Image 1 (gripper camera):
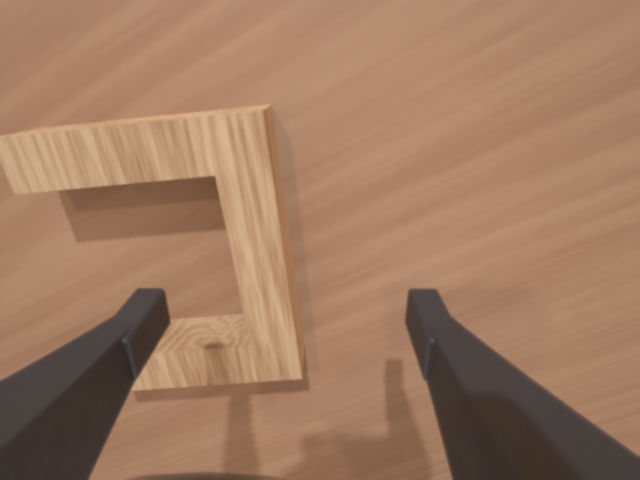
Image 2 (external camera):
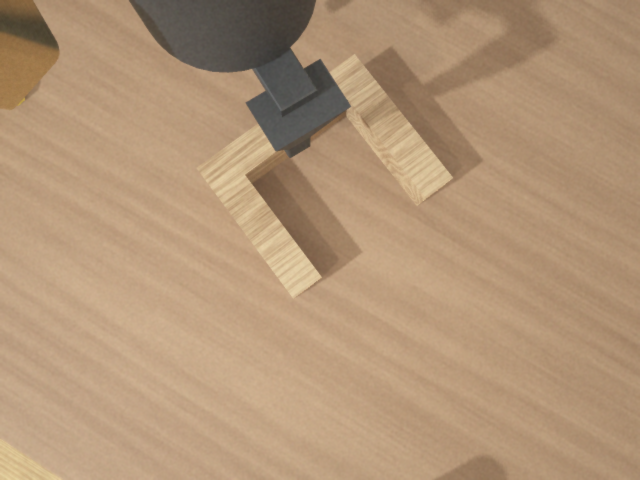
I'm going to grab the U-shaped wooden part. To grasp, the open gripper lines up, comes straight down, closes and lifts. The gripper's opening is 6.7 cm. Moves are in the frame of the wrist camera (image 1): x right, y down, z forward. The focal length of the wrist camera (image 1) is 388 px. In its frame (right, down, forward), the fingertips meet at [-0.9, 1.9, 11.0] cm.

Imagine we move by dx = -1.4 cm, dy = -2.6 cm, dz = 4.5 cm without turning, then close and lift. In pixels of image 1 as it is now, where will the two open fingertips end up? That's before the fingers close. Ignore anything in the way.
[177, 222] and [345, 222]

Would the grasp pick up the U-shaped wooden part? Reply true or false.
true

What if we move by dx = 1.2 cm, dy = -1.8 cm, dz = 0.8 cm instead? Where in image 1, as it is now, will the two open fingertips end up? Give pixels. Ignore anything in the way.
[217, 241] and [439, 241]

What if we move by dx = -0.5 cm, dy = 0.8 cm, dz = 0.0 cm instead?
[151, 333] and [388, 333]

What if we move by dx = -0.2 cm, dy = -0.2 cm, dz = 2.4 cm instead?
[189, 287] and [383, 287]
